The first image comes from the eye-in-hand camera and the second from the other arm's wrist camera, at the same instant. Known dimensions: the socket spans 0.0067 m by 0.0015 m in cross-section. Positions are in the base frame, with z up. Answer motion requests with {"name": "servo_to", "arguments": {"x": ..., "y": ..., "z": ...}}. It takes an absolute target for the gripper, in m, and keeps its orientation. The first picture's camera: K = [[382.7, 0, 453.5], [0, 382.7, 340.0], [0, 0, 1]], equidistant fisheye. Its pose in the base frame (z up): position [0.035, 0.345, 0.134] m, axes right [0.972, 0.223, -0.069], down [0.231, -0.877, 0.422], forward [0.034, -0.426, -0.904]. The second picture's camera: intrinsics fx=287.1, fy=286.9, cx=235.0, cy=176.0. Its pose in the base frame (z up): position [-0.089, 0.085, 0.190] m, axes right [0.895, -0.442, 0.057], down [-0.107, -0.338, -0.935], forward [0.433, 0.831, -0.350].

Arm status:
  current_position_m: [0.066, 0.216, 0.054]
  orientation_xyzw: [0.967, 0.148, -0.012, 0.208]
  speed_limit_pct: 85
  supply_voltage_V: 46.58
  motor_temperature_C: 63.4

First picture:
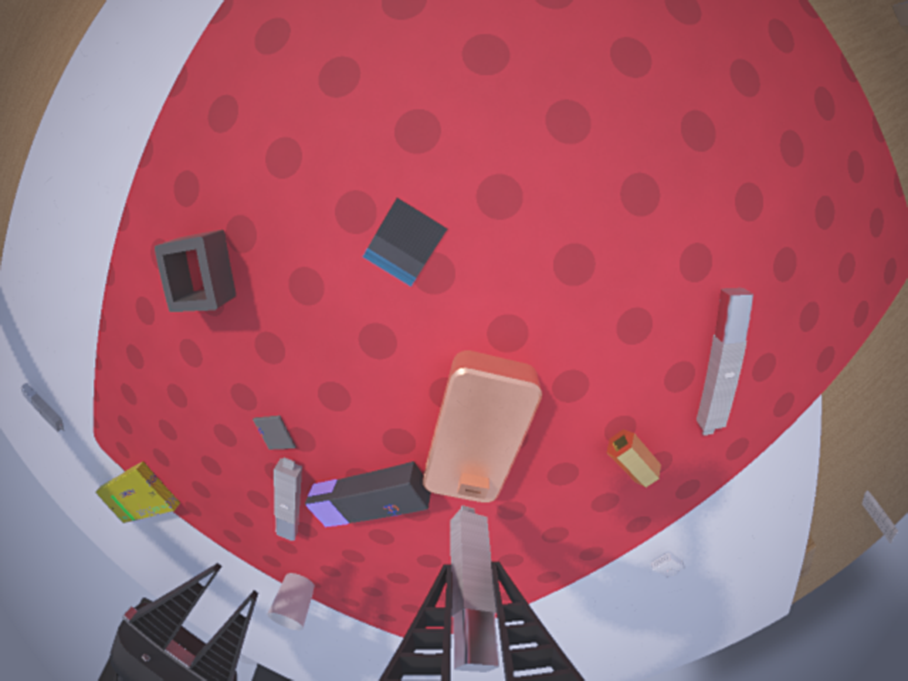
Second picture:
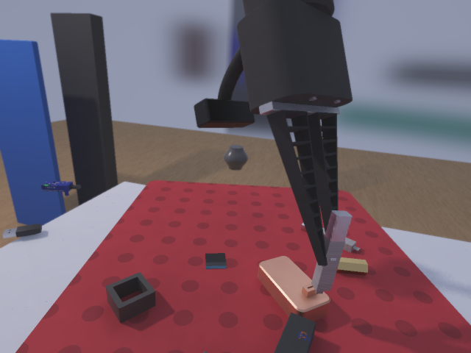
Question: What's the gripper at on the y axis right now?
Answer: 0.216
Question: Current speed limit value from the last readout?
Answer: 85%
